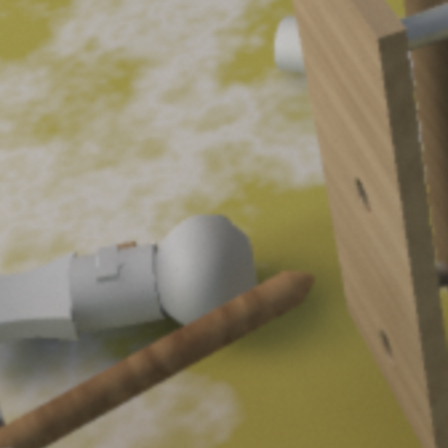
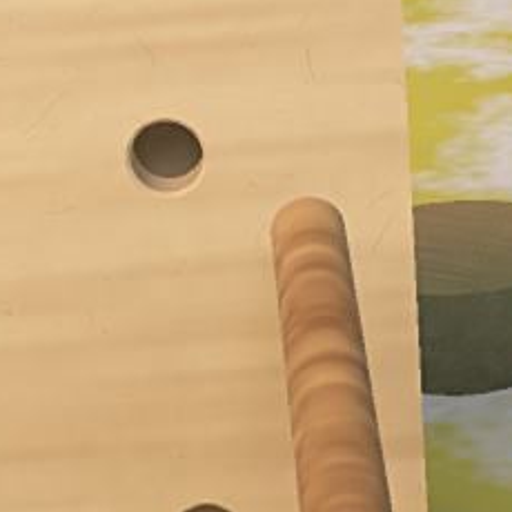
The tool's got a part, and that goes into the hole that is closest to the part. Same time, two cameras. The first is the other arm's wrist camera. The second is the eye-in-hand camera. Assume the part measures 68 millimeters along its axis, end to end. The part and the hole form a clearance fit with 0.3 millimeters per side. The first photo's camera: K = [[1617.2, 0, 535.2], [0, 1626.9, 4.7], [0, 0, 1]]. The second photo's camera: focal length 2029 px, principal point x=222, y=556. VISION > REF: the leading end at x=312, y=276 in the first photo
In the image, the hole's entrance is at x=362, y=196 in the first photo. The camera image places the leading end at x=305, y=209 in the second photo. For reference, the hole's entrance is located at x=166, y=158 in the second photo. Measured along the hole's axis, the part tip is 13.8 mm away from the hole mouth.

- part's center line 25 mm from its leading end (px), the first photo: x=174, y=353
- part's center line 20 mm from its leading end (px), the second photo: x=322, y=333
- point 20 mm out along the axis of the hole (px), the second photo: x=154, y=233
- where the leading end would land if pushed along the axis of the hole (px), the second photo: x=303, y=159
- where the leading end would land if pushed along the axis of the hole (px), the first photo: x=390, y=246

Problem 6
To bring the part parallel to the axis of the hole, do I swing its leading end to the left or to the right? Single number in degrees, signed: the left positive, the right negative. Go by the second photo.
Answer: -4

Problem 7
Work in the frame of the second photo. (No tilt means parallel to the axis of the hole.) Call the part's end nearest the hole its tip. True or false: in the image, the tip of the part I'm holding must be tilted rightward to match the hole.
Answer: True

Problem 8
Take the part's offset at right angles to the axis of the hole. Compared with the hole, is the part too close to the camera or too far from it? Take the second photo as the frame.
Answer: Too close

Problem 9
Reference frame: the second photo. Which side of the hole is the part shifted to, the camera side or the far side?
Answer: The camera side, 0.8 mm.

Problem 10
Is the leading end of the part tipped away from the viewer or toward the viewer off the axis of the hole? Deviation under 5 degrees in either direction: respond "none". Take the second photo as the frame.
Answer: toward

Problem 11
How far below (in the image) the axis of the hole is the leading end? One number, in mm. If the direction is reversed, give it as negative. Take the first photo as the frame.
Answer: 9.4

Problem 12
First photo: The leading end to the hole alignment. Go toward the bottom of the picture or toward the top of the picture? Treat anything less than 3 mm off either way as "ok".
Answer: up
